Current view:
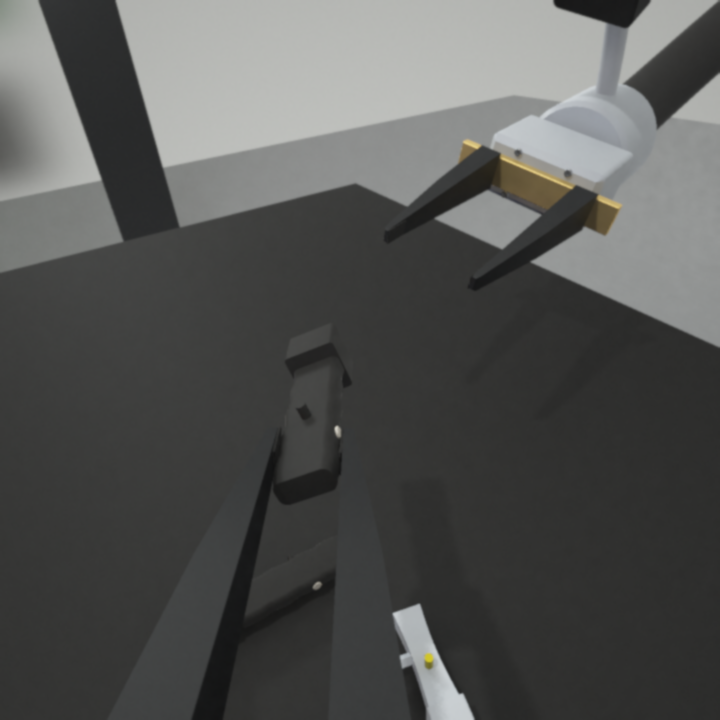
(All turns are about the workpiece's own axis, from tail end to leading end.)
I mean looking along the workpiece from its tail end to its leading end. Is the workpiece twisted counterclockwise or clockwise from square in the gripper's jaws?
counterclockwise
